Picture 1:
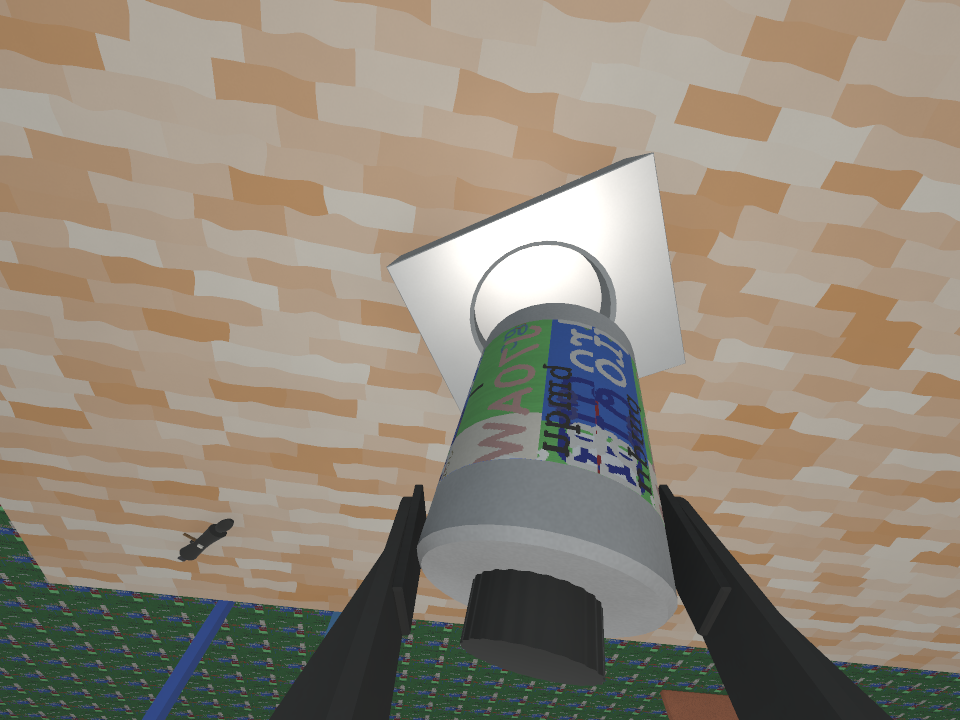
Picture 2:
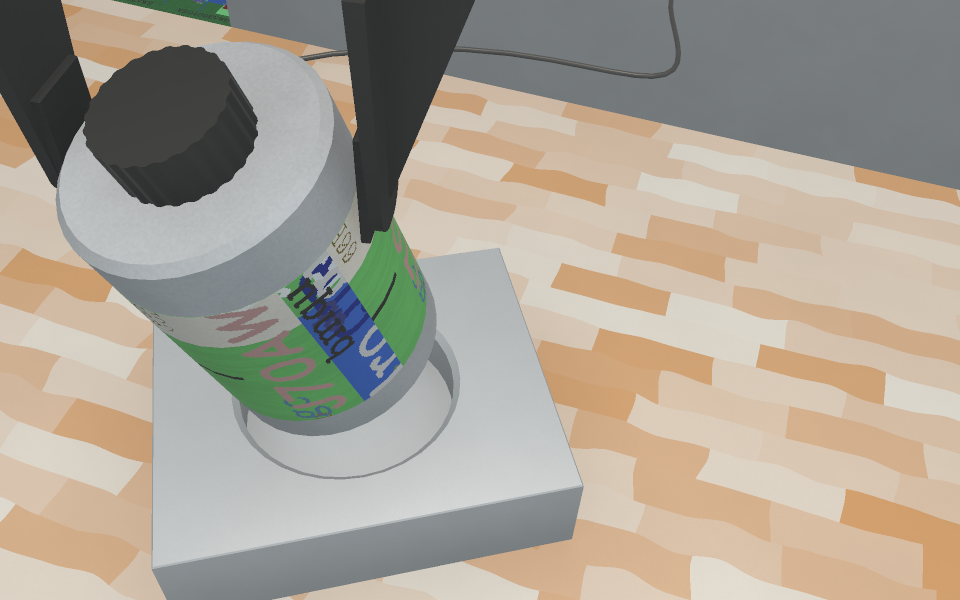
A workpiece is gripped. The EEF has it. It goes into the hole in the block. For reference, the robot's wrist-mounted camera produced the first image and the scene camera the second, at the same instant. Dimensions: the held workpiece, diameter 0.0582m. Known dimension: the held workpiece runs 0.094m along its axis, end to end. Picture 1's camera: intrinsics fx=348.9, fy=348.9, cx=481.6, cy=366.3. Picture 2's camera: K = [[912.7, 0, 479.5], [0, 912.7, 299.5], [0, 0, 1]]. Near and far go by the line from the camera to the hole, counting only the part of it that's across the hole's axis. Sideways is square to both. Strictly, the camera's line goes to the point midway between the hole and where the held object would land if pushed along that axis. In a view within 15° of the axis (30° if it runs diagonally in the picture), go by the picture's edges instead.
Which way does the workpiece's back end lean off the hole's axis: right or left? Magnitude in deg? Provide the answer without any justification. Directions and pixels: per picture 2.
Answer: Left, 16 deg
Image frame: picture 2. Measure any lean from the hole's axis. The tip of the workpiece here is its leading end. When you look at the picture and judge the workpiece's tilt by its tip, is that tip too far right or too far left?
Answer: The tip is too far right.
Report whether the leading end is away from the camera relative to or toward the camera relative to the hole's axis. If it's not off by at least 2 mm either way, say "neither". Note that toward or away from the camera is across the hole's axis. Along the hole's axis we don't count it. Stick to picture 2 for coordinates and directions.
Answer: Toward
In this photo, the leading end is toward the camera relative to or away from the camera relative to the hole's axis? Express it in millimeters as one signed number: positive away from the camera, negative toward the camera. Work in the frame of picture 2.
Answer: -9
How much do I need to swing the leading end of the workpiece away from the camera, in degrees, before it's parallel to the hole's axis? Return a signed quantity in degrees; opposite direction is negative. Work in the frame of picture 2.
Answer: -10
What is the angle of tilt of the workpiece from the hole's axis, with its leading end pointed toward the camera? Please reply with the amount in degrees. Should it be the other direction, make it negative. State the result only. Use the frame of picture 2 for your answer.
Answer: -10
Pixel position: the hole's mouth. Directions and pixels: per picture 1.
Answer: [542, 317]
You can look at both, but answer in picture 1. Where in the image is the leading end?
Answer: [555, 363]
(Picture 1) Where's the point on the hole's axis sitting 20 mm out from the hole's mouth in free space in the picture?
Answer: [550, 333]
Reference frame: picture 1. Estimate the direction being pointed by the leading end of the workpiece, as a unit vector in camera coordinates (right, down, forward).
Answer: [0.21, -0.65, 0.73]
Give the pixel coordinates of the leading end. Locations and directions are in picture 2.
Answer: [334, 337]
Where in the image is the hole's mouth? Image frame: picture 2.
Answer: [347, 381]
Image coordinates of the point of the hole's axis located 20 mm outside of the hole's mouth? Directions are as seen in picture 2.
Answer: [342, 338]
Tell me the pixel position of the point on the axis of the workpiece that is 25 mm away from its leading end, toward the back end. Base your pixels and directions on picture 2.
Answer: [299, 291]
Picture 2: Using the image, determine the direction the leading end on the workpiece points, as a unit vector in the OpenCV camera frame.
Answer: [0.21, 0.49, 0.85]
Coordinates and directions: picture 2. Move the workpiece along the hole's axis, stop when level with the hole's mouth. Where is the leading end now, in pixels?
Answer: [342, 405]
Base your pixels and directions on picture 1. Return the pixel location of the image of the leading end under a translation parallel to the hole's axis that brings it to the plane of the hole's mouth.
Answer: [543, 335]
